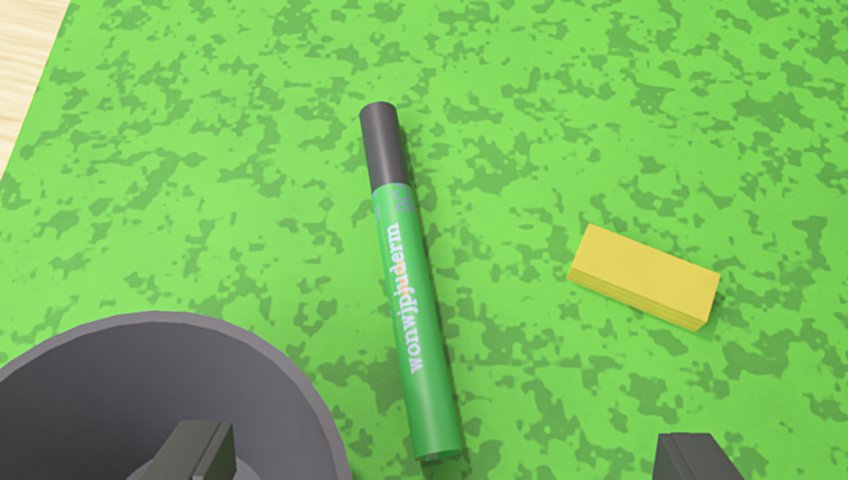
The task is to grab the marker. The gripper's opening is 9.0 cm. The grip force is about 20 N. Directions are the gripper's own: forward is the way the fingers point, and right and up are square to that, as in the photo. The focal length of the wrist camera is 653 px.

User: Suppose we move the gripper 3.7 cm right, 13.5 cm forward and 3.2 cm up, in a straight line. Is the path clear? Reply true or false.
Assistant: false
